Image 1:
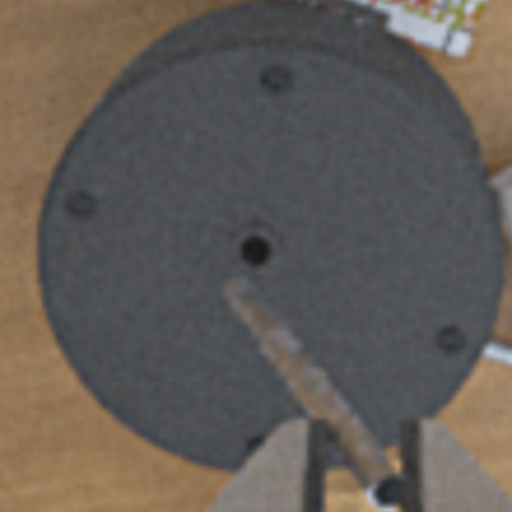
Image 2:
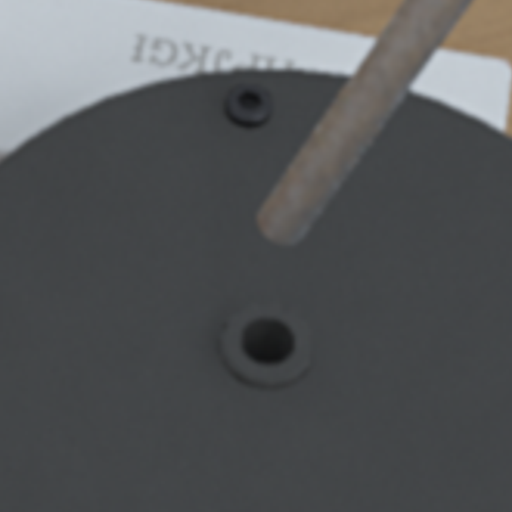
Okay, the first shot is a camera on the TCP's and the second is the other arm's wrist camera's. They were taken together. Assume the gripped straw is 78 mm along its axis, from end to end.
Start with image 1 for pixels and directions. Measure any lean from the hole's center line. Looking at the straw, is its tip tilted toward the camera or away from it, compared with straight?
away

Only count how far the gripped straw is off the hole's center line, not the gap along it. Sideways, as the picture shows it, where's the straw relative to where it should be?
Too far left

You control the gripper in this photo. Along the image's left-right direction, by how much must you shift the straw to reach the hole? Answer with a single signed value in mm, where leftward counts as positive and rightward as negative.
-1 mm

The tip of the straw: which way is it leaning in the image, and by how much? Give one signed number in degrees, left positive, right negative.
18°

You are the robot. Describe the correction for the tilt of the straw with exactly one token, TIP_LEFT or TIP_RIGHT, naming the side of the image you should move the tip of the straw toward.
TIP_RIGHT
